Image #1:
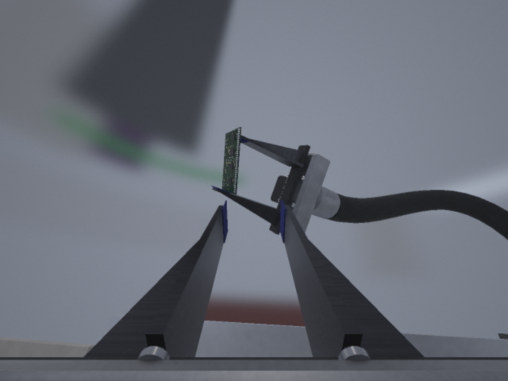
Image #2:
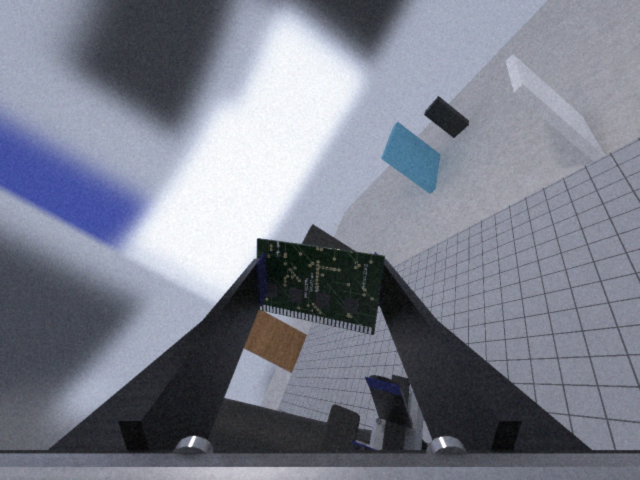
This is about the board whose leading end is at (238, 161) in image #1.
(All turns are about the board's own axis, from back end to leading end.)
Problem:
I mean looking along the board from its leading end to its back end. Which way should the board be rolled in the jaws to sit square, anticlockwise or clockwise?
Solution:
clockwise

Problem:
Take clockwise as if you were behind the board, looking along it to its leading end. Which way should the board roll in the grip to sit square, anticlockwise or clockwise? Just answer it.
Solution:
anticlockwise

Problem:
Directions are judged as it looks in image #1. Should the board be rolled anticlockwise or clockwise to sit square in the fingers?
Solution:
clockwise

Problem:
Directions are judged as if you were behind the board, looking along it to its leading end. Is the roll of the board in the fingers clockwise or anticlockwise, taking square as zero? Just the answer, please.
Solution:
clockwise
